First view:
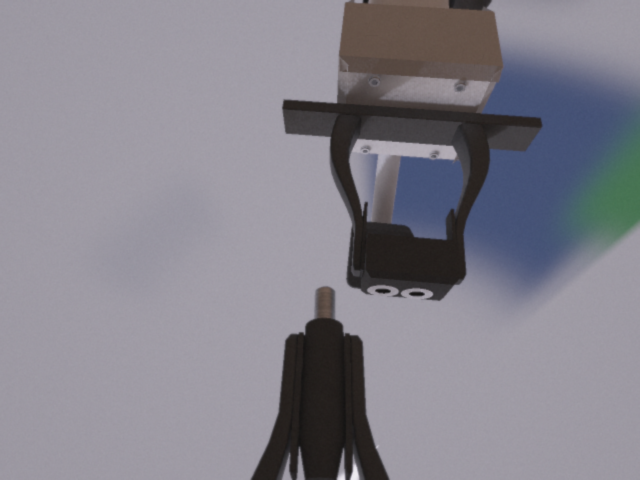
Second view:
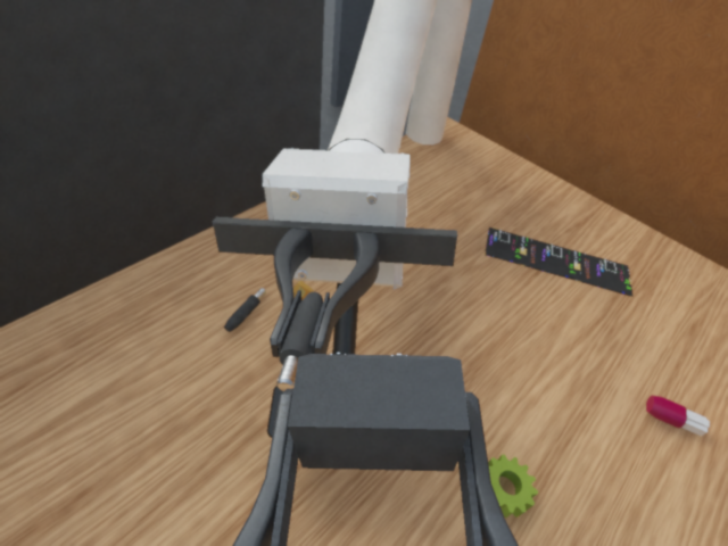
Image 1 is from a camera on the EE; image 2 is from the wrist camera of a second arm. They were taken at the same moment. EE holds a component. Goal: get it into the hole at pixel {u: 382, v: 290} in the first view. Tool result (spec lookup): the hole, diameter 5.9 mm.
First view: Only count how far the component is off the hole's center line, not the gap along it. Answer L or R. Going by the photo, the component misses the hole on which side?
L

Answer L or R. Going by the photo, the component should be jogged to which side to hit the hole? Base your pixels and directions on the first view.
R

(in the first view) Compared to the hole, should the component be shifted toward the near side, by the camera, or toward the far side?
Toward the far side, 38.2 mm.

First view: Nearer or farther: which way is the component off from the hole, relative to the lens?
Nearer

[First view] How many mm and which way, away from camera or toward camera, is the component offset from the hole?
38.2 mm toward the camera.

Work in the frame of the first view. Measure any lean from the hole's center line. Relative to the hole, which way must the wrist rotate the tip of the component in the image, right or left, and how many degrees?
Right, 5 degrees

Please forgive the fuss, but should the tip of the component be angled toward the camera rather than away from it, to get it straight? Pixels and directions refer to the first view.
Yes

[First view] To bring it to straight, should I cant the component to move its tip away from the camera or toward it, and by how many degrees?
Tip toward the camera, 14°

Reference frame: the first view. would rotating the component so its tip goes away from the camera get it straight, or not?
no
